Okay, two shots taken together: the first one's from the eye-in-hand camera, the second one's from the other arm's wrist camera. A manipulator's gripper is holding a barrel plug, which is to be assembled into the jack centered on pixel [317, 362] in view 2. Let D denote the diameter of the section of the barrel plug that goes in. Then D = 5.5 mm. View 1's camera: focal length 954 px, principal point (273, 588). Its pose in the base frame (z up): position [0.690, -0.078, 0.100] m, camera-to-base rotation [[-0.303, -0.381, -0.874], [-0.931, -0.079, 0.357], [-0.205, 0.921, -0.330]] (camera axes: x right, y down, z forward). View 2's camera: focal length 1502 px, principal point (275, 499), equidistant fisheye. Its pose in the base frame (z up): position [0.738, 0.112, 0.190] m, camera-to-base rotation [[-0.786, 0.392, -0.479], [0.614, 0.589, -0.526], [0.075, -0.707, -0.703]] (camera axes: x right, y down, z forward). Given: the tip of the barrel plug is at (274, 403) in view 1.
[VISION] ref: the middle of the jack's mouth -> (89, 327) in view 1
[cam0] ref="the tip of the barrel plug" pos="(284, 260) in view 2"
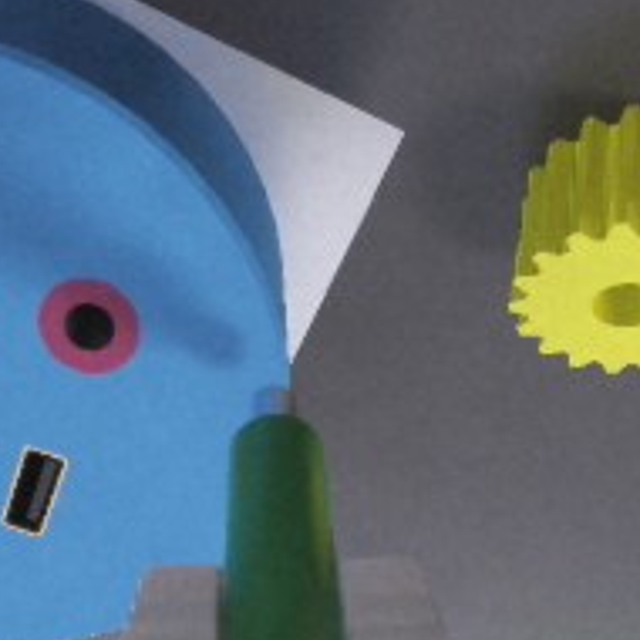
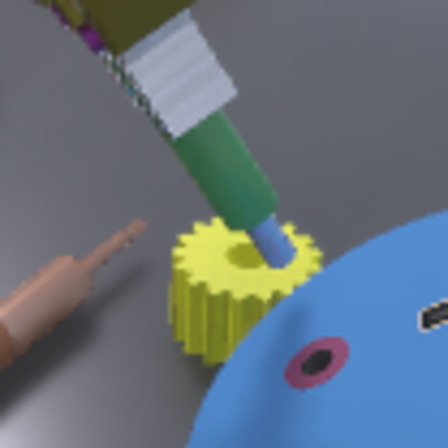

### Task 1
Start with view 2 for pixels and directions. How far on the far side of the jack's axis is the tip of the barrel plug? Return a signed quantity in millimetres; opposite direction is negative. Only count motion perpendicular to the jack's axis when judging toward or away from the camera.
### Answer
+20.9
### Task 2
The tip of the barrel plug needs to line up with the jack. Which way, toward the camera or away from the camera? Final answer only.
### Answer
toward
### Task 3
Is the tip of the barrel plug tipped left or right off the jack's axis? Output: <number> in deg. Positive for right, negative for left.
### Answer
0
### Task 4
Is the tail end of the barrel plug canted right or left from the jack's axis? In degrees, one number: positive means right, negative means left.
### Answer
0
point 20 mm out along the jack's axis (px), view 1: (61, 417)
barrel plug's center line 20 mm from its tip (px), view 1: (278, 506)
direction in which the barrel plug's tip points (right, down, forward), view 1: [-0.02, -0.64, 0.77]
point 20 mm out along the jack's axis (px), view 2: (254, 271)
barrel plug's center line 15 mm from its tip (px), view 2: (239, 194)
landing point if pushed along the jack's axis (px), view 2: (302, 287)
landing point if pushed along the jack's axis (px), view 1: (273, 376)
